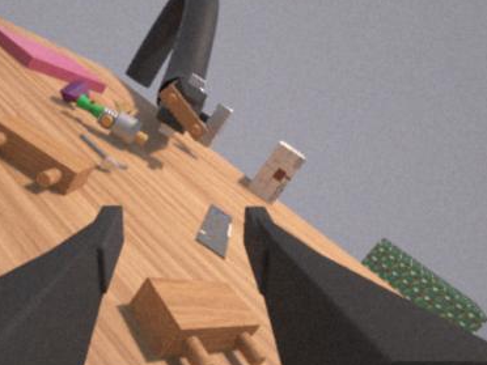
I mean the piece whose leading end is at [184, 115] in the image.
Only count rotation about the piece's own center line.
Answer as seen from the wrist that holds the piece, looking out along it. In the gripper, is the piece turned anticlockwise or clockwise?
Anticlockwise

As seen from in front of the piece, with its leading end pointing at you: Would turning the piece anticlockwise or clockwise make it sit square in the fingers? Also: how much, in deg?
Anticlockwise, 19 degrees

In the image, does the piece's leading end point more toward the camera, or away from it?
Toward

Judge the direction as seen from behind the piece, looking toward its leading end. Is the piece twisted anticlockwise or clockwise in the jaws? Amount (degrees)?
Anticlockwise, 19 degrees
